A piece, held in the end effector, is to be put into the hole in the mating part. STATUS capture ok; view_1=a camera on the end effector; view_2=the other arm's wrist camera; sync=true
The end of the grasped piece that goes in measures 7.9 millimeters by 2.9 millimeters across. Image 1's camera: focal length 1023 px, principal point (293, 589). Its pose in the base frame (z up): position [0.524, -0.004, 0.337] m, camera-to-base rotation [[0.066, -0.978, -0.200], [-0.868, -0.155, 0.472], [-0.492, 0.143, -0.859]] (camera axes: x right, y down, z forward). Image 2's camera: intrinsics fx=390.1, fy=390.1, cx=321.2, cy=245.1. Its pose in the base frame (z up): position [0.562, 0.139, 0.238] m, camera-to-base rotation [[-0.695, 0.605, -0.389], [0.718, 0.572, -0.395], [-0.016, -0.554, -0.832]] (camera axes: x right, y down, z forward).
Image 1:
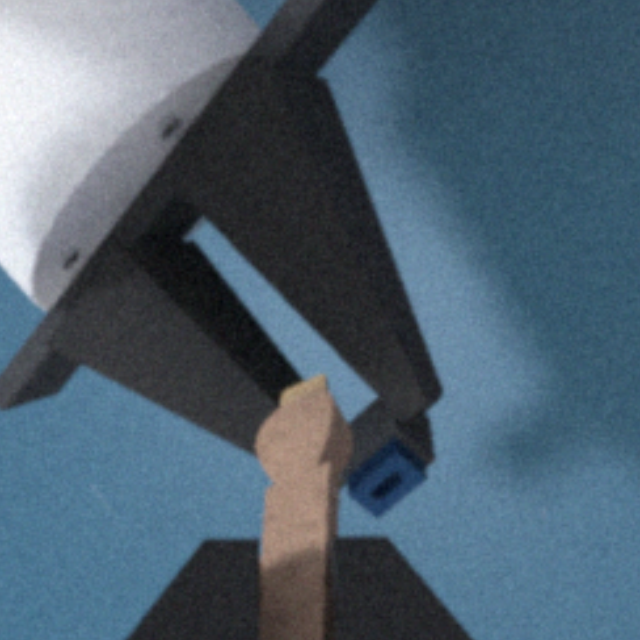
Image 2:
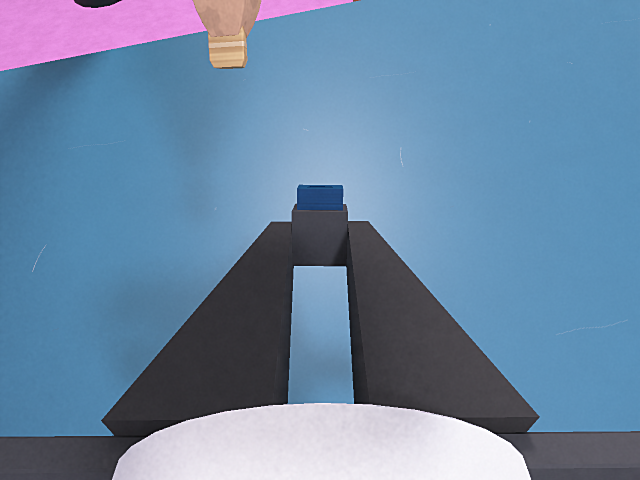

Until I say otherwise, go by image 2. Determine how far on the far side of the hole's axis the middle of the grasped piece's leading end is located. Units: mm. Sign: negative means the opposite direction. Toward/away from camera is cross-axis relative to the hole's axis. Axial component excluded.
-35.0

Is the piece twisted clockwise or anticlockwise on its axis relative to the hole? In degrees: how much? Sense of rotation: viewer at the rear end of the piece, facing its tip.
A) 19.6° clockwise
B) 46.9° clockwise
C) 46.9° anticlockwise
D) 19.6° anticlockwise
A

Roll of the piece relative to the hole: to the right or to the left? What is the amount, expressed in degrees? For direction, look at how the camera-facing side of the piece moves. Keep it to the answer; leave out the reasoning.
19.6° left

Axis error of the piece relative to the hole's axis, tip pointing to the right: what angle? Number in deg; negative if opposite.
0.0
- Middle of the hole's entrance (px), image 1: (386, 486)
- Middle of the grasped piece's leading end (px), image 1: (307, 387)
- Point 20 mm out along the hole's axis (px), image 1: (390, 547)
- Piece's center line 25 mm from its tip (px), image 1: (303, 476)
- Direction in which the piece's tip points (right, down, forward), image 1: [0.04, -0.64, 0.77]
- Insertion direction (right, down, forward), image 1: [0.04, -0.64, 0.77]
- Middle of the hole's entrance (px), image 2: (320, 186)
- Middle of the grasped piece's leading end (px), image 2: (230, 67)
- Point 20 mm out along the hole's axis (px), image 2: (320, 119)
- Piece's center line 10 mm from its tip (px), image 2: (227, 10)
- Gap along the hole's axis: 28.6 mm
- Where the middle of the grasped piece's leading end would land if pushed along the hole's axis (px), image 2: (238, 209)
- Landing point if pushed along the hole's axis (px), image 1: (311, 309)
